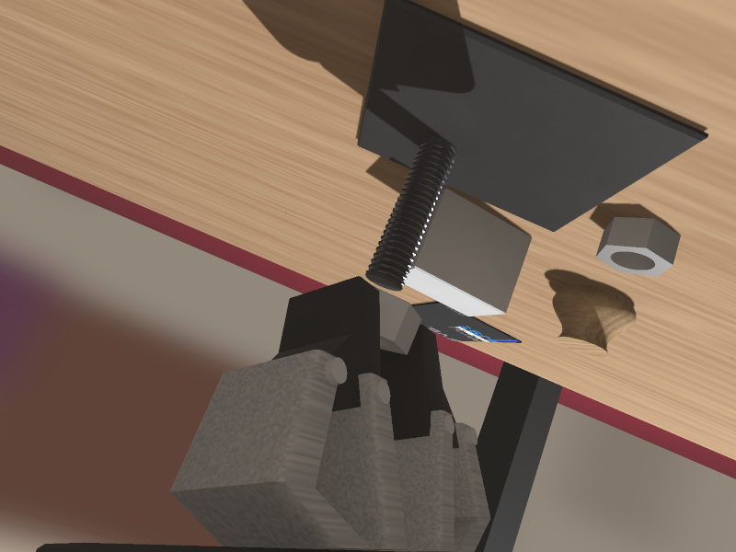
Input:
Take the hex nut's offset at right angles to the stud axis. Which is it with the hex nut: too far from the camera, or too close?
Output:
Too close to the camera, 14 mm.
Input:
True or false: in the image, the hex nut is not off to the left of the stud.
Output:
True
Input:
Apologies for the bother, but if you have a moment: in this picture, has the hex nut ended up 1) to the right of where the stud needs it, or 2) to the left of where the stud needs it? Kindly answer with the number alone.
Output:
1
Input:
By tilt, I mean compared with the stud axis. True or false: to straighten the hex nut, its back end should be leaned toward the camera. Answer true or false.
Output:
false
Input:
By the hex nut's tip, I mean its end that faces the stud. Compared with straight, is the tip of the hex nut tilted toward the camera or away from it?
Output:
The tip is tilted 1.7° away from the camera.
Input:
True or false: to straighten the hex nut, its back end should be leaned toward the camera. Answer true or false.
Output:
false
